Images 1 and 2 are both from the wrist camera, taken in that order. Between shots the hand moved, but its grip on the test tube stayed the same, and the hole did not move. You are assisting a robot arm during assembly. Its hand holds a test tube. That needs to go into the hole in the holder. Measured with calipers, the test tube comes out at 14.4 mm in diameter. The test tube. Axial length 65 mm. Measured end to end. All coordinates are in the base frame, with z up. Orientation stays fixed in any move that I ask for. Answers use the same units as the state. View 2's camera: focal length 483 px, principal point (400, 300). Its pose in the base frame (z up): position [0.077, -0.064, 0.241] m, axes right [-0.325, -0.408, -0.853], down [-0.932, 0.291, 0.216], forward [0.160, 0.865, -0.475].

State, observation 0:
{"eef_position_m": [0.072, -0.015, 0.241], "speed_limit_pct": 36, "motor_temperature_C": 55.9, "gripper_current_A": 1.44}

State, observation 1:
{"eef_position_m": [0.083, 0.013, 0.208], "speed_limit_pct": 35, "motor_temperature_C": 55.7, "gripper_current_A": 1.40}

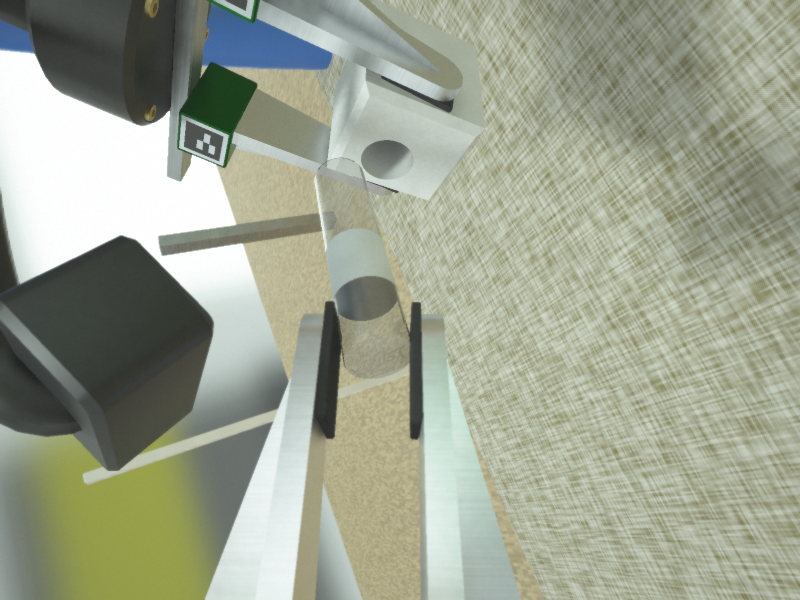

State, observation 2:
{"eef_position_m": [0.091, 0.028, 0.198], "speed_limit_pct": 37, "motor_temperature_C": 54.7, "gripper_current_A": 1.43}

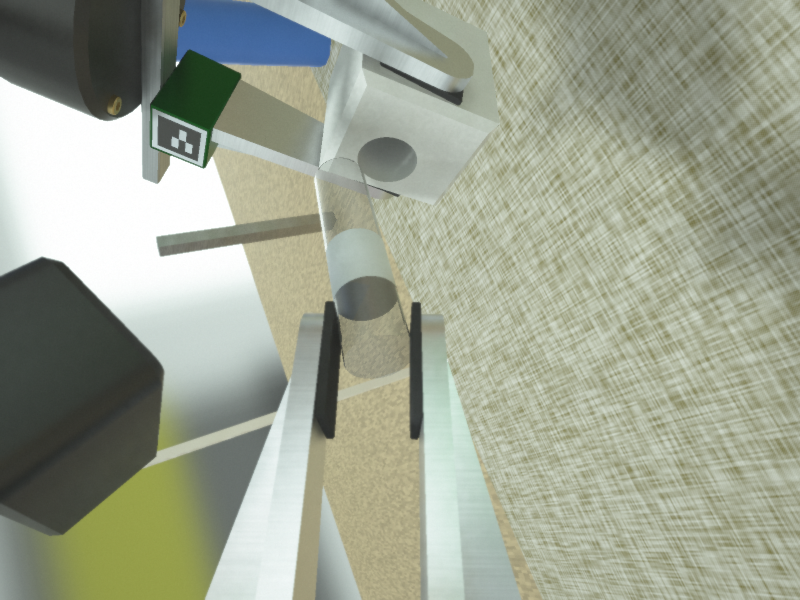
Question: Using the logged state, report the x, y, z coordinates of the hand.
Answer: [0.091, 0.028, 0.198]
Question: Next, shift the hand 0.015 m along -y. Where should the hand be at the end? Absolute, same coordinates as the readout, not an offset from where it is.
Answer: [0.091, 0.013, 0.198]
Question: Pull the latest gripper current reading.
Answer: 1.43 A
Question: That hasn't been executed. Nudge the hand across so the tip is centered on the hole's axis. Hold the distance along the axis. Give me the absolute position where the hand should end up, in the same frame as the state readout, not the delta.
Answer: [0.087, 0.022, 0.187]
